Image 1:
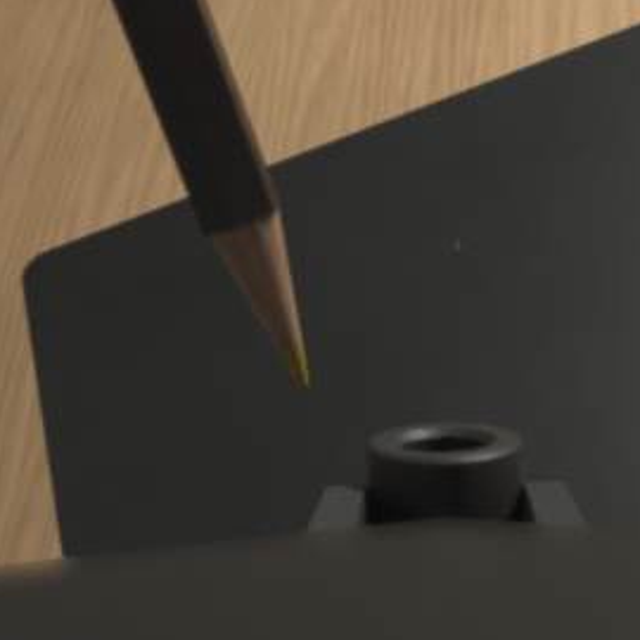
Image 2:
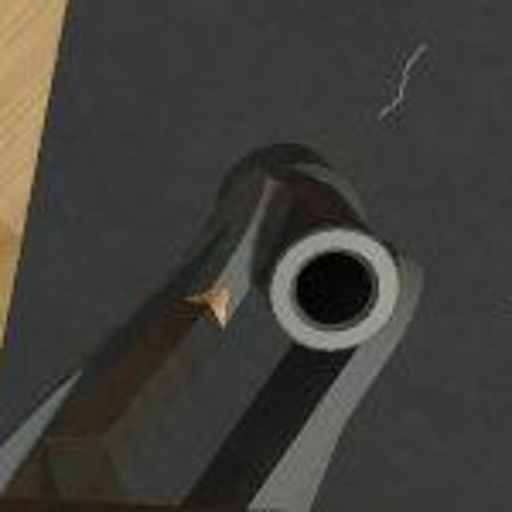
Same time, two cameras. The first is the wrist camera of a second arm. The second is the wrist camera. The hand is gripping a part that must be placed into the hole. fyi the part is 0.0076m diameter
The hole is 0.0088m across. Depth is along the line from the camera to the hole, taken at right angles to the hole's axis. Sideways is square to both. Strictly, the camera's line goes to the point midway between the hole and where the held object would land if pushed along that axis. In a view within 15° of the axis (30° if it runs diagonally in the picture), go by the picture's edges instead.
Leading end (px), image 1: (304, 385)
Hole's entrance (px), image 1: (443, 439)
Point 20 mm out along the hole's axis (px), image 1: (438, 231)
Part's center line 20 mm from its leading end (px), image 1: (226, 177)
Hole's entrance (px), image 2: (334, 290)
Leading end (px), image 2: (223, 289)
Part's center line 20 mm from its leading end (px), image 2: (182, 342)
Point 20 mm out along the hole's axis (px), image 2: (368, 344)
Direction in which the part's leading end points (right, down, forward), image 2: [0.40, -0.30, 0.87]
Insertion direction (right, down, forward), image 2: [0.09, -0.31, 0.95]
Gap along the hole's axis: 7 mm
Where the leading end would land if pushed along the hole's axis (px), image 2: (217, 273)
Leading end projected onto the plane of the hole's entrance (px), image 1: (308, 455)

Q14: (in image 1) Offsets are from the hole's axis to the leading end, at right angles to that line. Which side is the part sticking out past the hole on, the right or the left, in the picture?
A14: left

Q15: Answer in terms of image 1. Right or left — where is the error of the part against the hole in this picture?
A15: Left

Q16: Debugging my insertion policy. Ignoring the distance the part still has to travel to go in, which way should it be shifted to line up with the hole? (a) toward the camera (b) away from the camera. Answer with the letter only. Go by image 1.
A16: b

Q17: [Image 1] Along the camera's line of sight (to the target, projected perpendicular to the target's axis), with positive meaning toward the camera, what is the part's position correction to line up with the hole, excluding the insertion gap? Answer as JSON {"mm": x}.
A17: {"mm": -4}

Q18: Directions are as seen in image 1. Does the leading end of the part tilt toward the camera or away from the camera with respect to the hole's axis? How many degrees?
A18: 9° away

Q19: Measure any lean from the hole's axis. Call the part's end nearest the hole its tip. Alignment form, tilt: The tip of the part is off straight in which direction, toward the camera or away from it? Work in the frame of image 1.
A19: The tip is off straight by 9° away from the camera.

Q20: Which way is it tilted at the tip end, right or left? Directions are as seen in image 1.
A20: right

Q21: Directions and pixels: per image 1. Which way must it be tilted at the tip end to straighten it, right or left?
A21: left

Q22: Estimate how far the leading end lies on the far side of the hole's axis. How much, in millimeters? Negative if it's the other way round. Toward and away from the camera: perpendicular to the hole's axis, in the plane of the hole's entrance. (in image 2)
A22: -8

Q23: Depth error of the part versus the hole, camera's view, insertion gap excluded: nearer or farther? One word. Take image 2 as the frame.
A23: nearer
